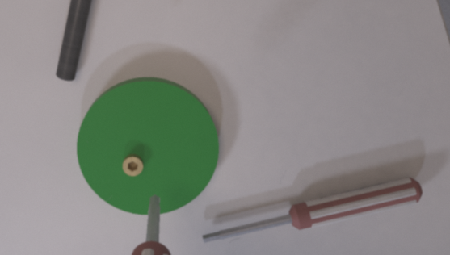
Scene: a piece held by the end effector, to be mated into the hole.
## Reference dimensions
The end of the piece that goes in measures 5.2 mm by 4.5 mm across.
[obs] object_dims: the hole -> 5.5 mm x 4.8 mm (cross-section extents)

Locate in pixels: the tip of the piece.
(154, 199)

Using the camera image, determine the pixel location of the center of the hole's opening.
(132, 166)

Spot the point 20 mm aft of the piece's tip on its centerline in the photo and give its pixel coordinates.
(153, 217)

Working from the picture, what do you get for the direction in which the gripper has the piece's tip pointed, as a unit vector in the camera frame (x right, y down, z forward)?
[-0.01, -0.32, 0.95]

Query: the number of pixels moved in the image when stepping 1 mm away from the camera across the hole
1.7

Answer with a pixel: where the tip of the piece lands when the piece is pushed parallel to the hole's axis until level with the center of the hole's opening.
(154, 171)

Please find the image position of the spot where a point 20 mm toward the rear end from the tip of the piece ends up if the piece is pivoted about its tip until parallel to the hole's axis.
(154, 218)

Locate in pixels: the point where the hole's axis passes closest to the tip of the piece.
(129, 194)

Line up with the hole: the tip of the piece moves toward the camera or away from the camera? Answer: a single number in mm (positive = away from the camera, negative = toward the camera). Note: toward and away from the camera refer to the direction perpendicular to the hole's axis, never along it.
-2.1

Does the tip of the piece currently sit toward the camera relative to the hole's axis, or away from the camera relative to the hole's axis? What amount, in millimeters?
2.1 mm away

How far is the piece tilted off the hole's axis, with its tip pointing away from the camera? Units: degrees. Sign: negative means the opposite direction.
2

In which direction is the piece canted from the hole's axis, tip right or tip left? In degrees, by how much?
1° right
